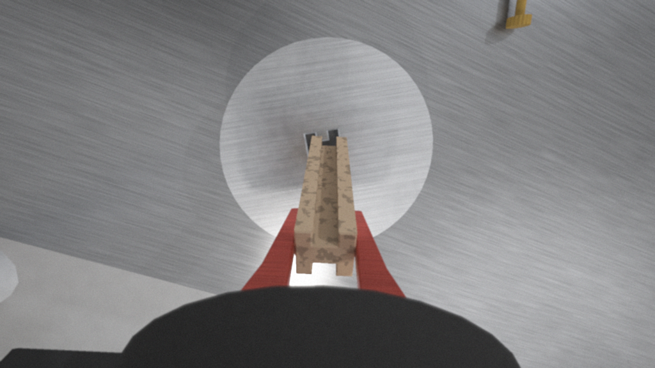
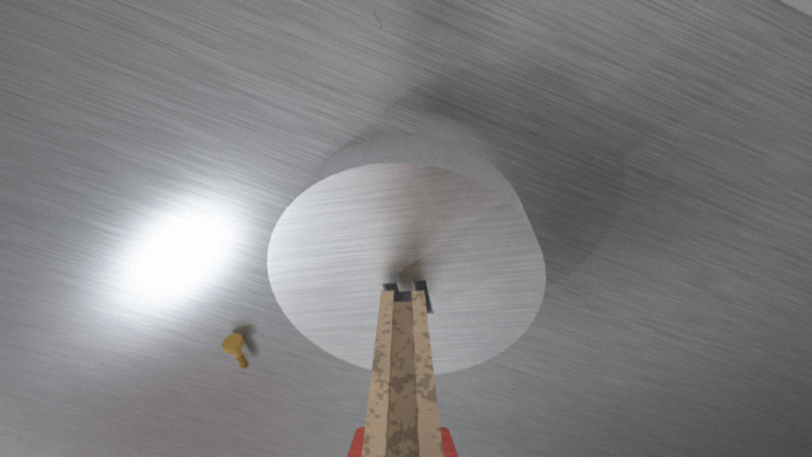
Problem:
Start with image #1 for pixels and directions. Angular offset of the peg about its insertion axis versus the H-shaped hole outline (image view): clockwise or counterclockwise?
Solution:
clockwise
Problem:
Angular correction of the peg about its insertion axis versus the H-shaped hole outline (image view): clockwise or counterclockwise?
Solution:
counterclockwise
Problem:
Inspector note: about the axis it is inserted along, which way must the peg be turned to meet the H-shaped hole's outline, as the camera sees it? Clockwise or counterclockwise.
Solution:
counterclockwise
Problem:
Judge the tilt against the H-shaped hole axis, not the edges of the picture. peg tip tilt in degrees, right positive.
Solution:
5
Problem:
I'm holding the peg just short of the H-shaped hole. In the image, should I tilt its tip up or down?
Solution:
Down
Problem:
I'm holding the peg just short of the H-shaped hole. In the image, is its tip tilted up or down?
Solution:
Up
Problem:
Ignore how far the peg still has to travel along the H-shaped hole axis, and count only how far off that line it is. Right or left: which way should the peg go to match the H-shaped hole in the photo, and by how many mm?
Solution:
Left, 2 mm
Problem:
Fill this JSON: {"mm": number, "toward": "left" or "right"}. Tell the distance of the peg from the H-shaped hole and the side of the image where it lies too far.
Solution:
{"mm": 2, "toward": "right"}
